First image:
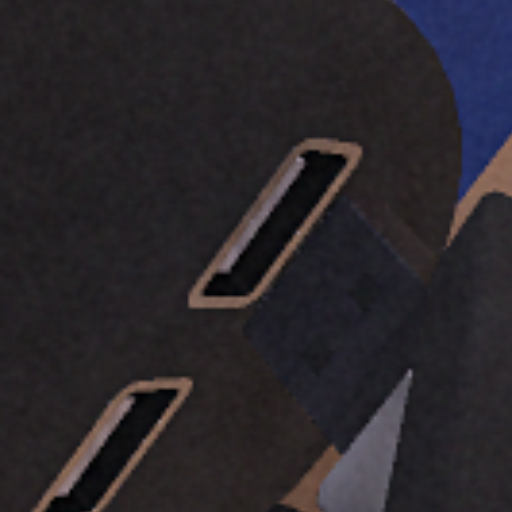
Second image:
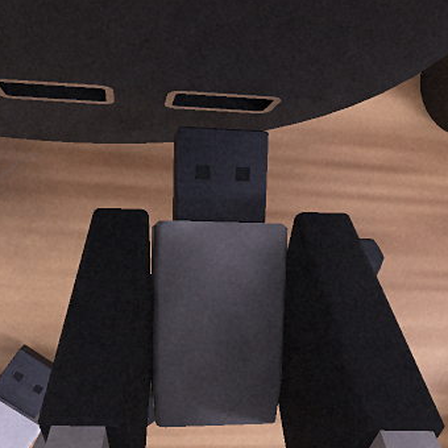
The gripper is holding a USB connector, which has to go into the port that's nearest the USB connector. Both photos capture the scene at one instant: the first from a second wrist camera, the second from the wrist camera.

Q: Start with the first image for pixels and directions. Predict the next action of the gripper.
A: It's lined up and straight, so guide it straight in.

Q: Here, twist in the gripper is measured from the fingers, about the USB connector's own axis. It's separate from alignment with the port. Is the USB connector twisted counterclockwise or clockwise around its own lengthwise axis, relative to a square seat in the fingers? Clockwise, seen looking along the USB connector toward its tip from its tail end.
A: clockwise

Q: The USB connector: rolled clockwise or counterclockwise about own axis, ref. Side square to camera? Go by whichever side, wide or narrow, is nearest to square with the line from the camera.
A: counterclockwise
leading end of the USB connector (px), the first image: (310, 263)
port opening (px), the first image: (275, 225)
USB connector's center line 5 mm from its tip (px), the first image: (355, 315)
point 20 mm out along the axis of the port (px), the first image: (463, 444)
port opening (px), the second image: (221, 102)
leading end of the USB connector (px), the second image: (220, 132)
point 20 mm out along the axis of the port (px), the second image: (217, 254)
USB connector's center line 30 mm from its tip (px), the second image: (214, 353)
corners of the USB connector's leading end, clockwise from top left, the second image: (177, 125), (269, 130), (259, 138), (173, 134)
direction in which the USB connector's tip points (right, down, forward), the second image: [0.02, -1.00, -0.10]
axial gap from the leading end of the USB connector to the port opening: 0.0037 m
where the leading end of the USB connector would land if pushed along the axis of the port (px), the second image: (221, 103)
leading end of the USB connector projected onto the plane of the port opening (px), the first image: (278, 226)
